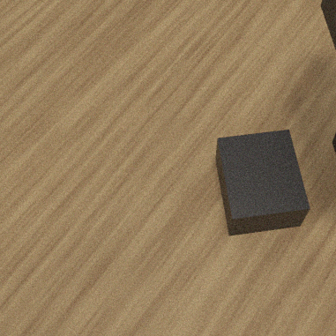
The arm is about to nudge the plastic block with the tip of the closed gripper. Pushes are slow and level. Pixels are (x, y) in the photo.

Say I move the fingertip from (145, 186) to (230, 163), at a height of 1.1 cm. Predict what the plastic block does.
It slides, and turns clockwise by about 15° (seen from above).
